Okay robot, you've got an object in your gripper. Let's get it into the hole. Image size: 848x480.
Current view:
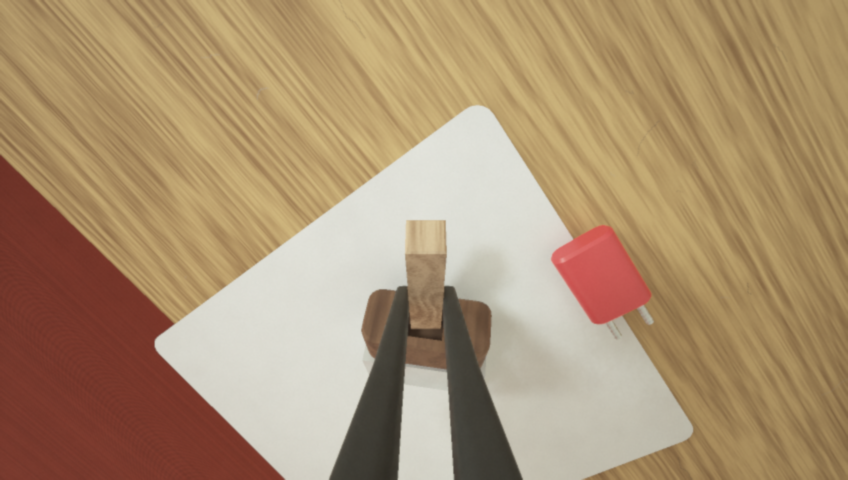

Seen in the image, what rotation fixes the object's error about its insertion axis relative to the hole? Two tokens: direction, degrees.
clockwise 8
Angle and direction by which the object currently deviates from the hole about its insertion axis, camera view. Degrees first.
8° counterclockwise
